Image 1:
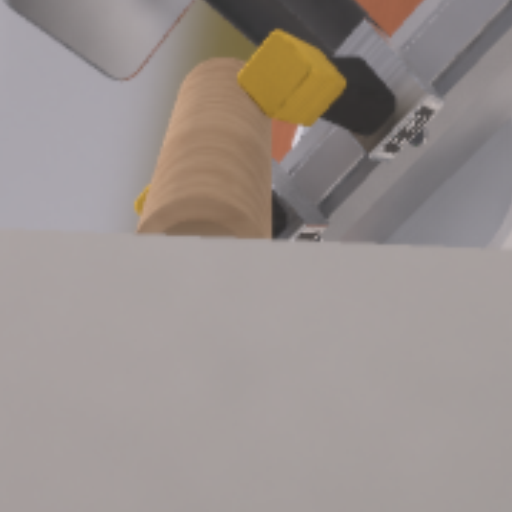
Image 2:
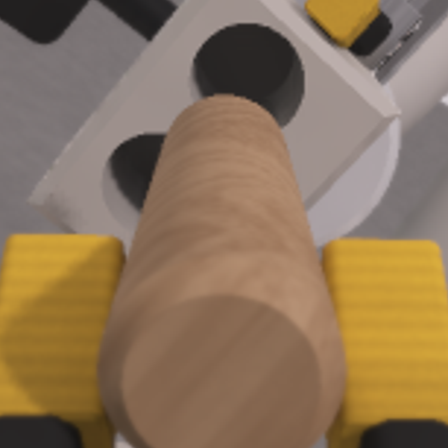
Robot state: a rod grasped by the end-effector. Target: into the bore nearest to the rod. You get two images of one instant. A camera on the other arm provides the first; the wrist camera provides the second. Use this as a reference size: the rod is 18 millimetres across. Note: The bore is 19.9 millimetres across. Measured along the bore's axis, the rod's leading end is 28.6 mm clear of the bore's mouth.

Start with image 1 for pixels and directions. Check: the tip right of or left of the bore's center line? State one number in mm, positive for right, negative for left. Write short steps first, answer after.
Tip at x=199, y=274, bore at x=108, y=380
Gap along the axis ≈ 28.6 mm
Pushed straight in, it lands at x=169, y=392
Its miss has a component of 62.1 px right
Scale that way ≈ 10.18 px/mm
Offset = 62.1 / 10.18 = 6.1 mm
Final answer: 6.1
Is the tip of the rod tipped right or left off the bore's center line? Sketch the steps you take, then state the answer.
Tip at x=199, y=274
50 mm back along its center line: x=218, y=147
If it were straight, that would be at x=231, y=152
The difference has a component of 12.9 px left
At about 5.98 px/mm, that's 12.9 / 5.98 = 2.2 mm
Its back end leans asin(2.2 / 50) = 3° that way, so its tip points right
Final answer: Right
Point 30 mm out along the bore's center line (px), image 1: x=152, y=259
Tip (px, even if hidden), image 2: x=225, y=155
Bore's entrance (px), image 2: x=247, y=83
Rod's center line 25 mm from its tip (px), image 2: x=224, y=200
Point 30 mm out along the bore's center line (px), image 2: x=247, y=122
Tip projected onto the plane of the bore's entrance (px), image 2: x=228, y=114
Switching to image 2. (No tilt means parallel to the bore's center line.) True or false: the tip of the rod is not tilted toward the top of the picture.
True
